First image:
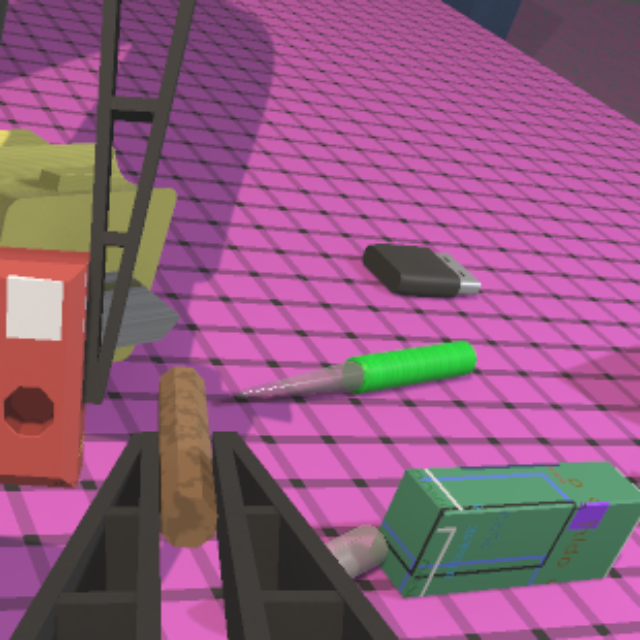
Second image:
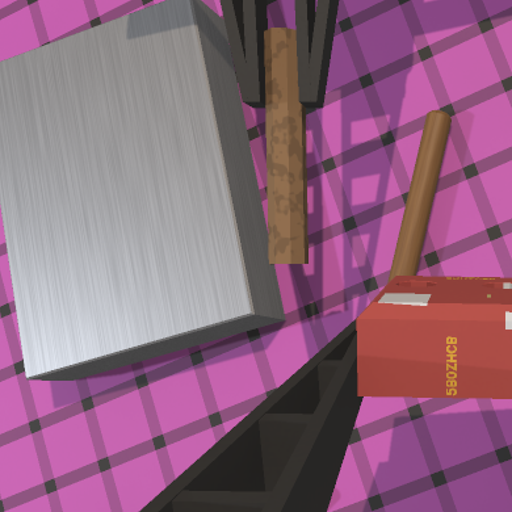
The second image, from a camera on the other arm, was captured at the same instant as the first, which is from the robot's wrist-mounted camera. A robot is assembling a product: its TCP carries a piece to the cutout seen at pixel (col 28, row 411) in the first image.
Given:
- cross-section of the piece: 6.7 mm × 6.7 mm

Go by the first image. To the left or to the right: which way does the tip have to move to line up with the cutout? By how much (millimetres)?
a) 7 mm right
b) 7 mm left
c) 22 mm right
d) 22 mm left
d
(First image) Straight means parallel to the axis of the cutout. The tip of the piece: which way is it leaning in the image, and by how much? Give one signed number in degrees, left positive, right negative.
3°
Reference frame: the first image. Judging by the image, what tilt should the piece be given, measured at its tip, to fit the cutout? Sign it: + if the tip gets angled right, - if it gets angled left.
3°
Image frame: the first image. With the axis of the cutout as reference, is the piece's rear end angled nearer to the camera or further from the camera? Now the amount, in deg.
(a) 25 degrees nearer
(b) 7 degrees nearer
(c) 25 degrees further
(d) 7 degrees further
d
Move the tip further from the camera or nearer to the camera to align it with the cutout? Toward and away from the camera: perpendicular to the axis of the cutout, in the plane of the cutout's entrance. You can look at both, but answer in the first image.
further
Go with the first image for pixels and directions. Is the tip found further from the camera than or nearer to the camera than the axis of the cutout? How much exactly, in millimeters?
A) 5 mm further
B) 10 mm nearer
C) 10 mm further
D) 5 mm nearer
B
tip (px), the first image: (181, 387)
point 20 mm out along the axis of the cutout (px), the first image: (11, 450)
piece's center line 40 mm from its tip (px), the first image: (187, 512)
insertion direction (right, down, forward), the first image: [0.02, -0.27, 0.96]
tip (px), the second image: (288, 264)
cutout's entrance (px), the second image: (416, 283)
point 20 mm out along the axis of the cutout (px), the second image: (416, 180)
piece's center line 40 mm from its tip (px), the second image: (284, 47)
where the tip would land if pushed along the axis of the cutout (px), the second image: (289, 287)
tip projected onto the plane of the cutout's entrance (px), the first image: (181, 380)
